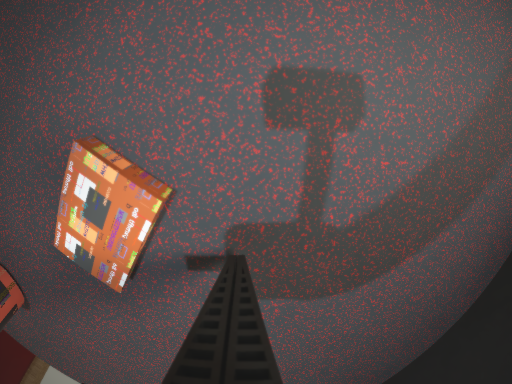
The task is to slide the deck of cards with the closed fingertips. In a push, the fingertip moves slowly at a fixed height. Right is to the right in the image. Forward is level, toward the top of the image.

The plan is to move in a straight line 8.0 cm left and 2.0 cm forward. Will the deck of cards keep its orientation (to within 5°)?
Yes.
